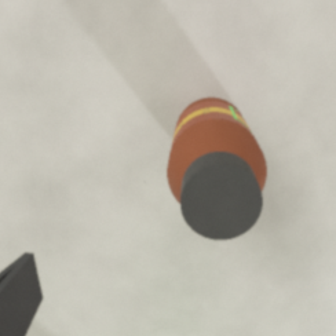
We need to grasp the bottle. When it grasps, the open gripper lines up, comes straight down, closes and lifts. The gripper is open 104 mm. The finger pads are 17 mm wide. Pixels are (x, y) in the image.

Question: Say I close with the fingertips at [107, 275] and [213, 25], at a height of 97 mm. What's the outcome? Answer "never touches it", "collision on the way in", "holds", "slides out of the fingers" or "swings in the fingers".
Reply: never touches it
